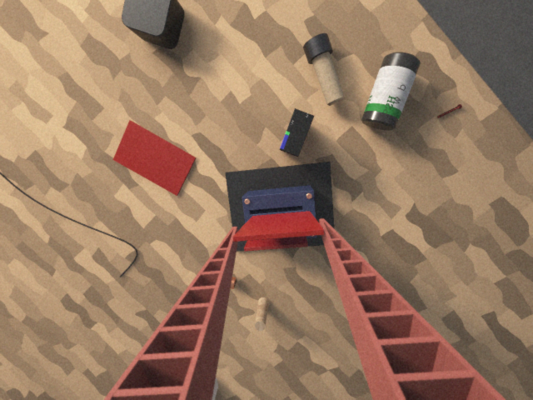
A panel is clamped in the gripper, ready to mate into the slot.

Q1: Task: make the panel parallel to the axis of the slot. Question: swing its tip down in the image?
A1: No
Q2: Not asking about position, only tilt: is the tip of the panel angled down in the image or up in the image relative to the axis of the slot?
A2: Down
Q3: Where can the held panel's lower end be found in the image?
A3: [281, 215]
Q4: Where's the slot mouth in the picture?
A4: [276, 210]
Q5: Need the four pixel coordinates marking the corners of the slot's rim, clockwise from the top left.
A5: [249, 210], [302, 206], [302, 210], [250, 214]
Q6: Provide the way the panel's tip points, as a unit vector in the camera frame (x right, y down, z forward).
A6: [0.08, -0.07, 0.99]
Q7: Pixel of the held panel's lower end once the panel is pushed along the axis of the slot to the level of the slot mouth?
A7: [281, 209]
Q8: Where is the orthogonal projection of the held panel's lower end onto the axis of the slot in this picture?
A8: [275, 215]
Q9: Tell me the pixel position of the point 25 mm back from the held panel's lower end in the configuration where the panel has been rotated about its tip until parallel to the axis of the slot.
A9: [280, 221]
